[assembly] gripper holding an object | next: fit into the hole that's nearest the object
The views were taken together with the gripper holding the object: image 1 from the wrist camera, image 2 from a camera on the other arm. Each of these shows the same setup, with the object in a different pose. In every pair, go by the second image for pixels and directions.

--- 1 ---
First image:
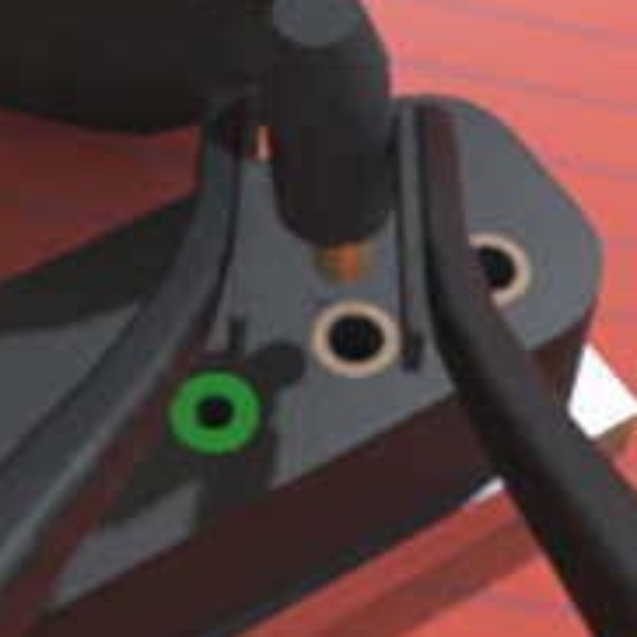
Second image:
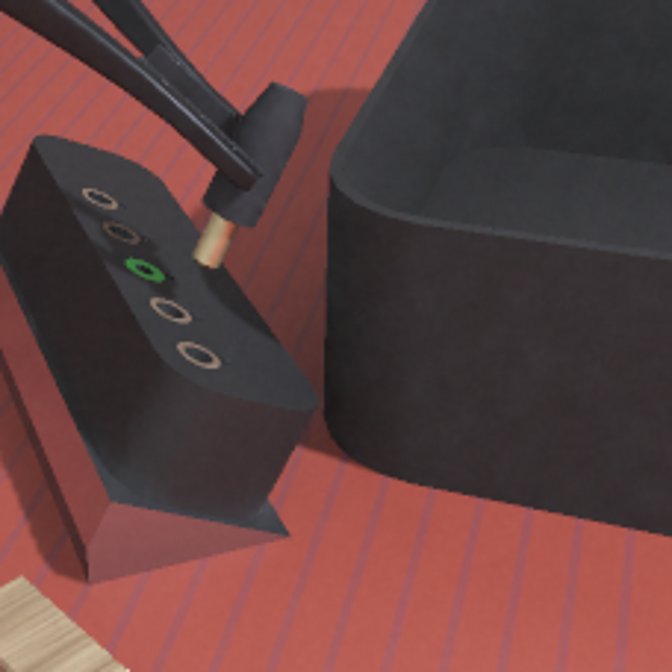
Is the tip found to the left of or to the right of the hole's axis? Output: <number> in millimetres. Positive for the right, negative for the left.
+1.8
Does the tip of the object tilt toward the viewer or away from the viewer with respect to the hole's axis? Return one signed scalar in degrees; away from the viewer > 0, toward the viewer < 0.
-4
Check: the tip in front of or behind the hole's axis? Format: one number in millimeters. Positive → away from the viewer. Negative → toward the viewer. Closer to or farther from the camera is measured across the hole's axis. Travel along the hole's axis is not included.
+1.6
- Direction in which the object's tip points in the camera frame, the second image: [-0.41, 0.87, 0.26]

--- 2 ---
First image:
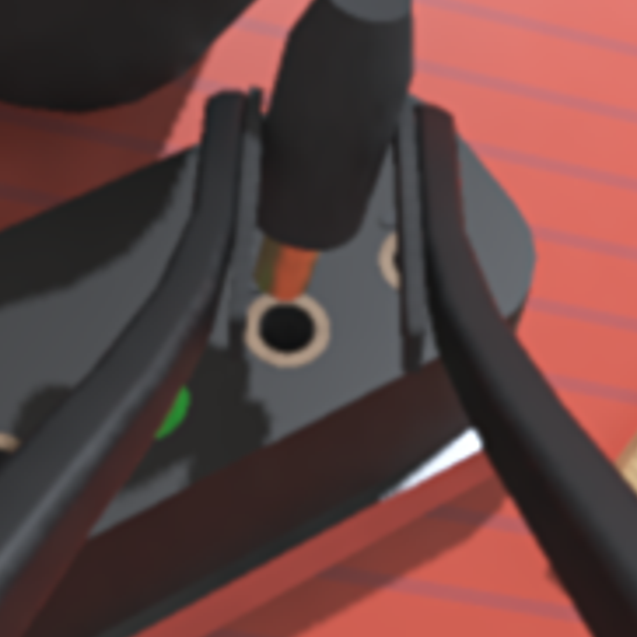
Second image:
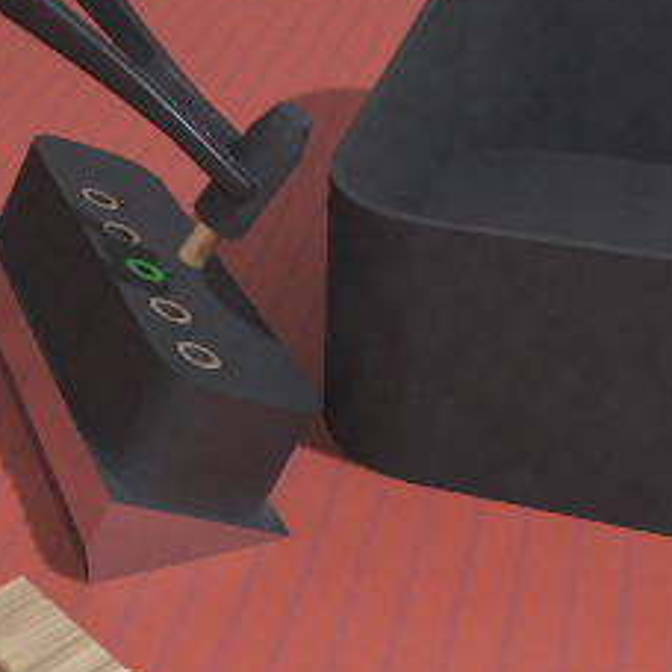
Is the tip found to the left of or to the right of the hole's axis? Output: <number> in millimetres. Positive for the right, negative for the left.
-1.0
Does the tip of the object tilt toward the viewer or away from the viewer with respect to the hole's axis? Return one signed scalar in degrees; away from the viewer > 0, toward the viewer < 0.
+9
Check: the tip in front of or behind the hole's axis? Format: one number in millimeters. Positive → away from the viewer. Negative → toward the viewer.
+1.2
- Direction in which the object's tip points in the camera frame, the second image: [-0.50, 0.73, 0.47]

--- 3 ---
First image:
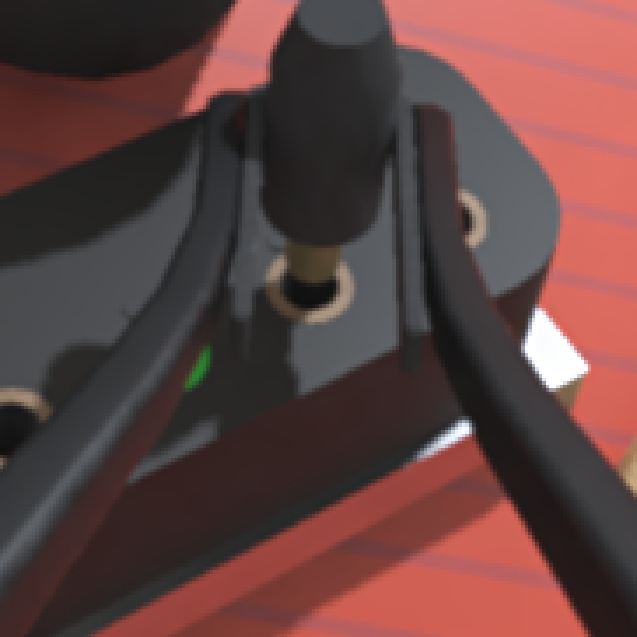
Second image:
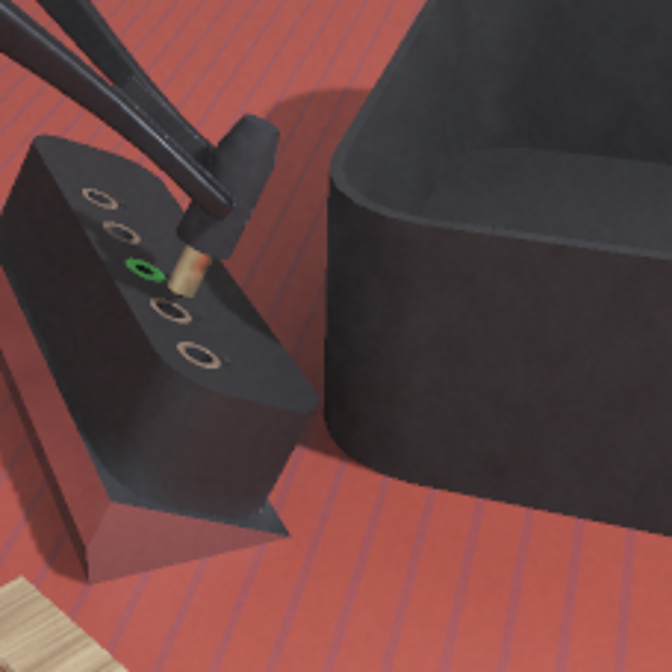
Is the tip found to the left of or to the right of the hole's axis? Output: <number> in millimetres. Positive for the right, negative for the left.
0.0
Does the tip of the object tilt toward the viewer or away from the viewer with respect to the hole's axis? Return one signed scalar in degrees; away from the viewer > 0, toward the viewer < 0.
0
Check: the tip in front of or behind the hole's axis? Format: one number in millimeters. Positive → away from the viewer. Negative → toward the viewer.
0.0
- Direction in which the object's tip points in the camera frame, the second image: [-0.39, 0.86, 0.32]

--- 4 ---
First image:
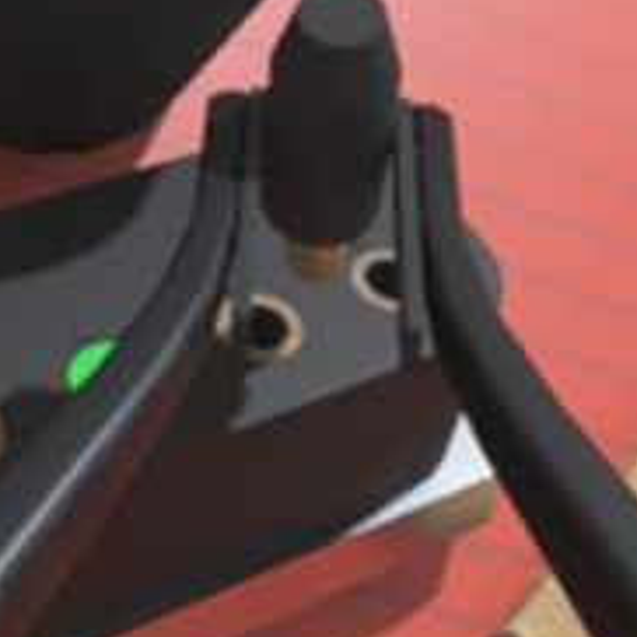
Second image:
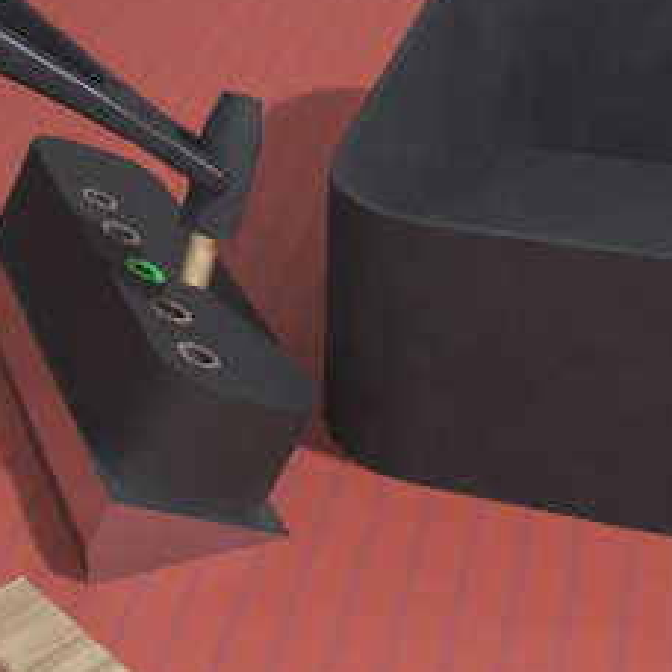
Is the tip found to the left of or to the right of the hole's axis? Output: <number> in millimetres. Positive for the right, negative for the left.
+1.7
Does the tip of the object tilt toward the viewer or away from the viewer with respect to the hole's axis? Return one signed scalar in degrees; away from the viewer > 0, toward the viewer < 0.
-7
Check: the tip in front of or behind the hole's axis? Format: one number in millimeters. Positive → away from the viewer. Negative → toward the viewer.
-3.9
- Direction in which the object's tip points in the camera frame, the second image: [-0.24, 0.95, 0.18]
